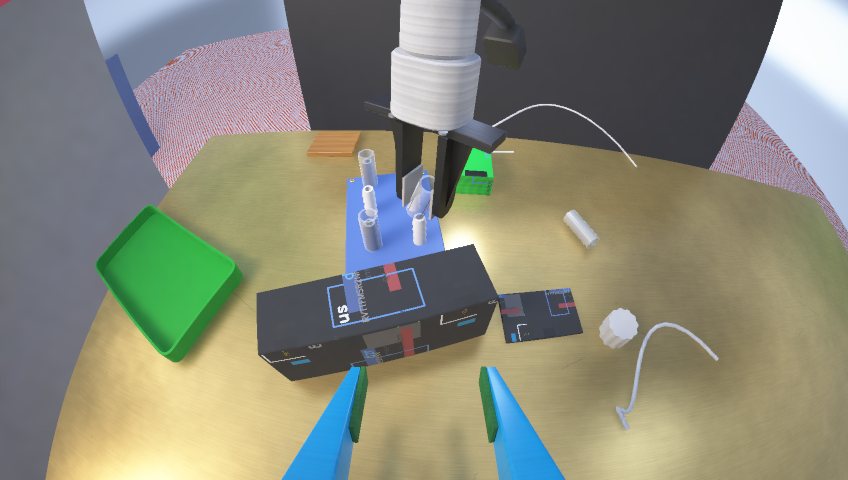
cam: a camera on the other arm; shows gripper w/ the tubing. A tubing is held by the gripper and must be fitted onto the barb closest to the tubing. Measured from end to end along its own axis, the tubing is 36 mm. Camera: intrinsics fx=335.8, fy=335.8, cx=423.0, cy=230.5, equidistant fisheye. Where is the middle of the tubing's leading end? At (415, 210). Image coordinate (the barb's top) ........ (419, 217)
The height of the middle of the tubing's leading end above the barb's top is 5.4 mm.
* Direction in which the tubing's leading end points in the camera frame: [-0.27, 0.43, 0.86]
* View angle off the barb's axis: 43 degrees

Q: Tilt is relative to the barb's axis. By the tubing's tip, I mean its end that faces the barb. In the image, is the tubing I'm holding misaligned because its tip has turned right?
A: No

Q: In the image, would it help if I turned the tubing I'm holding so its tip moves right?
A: Yes

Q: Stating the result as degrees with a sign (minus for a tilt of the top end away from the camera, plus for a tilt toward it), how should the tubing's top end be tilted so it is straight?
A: -14°
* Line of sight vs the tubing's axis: 33 degrees
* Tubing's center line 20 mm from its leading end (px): (423, 196)
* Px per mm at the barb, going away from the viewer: 1.0

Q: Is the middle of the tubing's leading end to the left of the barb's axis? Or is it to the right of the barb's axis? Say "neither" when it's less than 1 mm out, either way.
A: Left

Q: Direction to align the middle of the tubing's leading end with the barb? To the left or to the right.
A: Right

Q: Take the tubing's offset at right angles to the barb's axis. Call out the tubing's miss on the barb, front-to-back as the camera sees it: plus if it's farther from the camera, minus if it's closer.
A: +1.8 mm

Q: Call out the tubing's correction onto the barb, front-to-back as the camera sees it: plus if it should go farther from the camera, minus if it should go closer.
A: -1.8 mm
